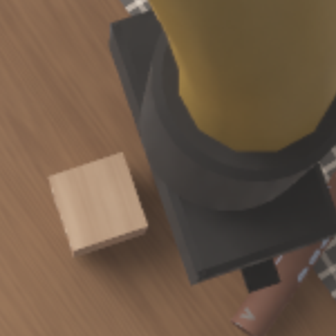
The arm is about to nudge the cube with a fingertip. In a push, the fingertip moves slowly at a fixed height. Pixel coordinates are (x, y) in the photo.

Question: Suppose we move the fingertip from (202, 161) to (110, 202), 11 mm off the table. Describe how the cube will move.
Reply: It slides along with almost no turn.
